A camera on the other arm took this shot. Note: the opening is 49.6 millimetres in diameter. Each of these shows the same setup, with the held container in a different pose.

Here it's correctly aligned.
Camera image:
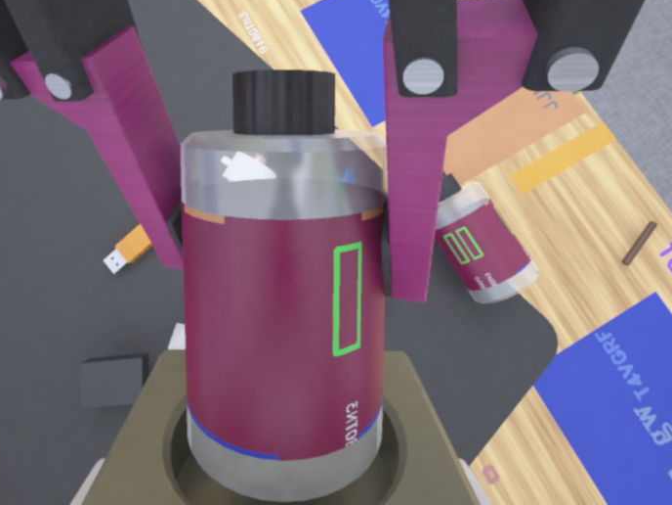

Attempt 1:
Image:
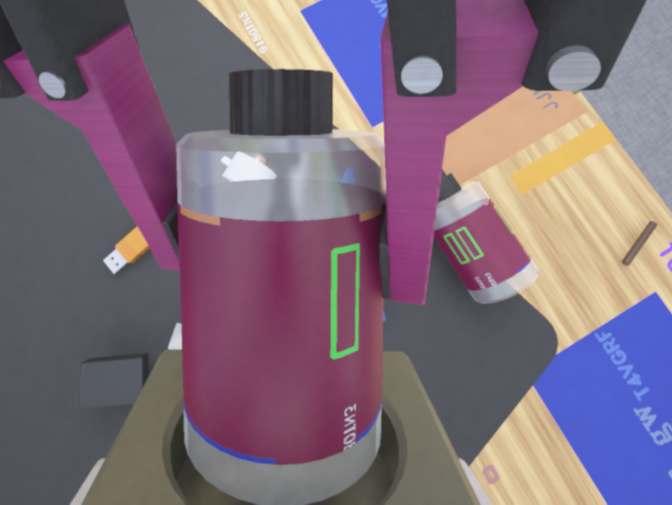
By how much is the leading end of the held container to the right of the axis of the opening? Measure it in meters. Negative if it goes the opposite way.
-0.0005
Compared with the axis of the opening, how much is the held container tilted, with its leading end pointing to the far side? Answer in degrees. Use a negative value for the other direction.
0
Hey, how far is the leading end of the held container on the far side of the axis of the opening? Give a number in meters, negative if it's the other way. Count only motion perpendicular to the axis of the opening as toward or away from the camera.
-0.0009
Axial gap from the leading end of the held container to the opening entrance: 0.0002 m

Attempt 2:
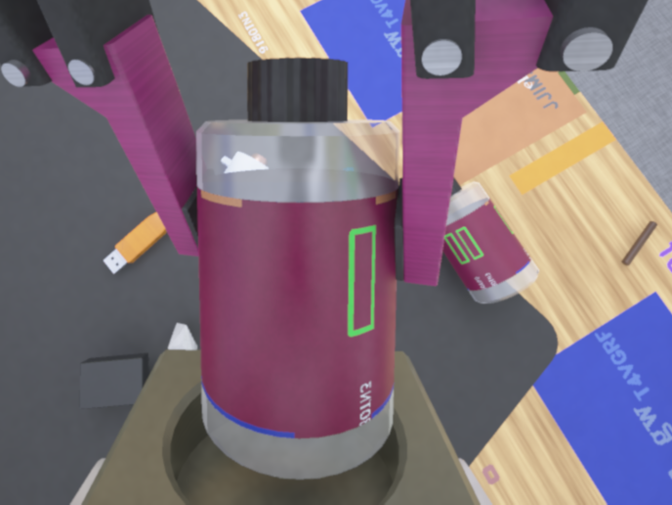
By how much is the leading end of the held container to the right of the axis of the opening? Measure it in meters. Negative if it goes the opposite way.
0.0028
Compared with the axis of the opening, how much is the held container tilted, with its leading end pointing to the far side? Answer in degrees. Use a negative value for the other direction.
0
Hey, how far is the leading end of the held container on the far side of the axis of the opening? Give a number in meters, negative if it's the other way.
0.0021
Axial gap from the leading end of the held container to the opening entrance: 0.0026 m

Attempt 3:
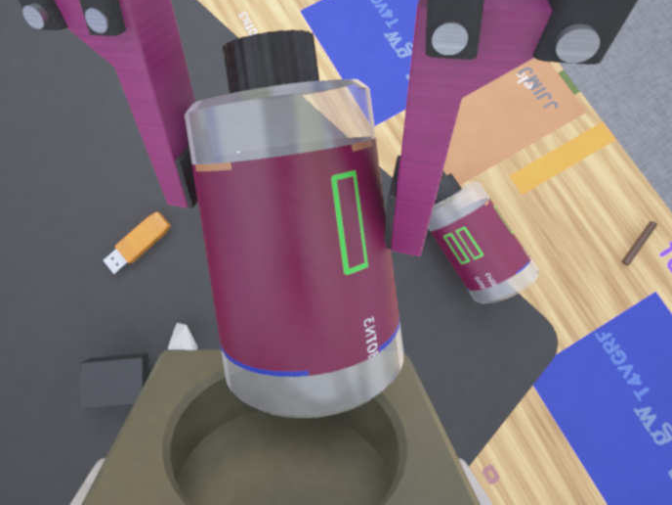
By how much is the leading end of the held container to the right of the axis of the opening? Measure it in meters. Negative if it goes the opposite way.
0.0068
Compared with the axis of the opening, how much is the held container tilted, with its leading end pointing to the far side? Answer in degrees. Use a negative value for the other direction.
-2
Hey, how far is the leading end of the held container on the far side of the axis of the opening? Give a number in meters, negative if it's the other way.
0.0086
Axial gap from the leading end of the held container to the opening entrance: 0.0092 m
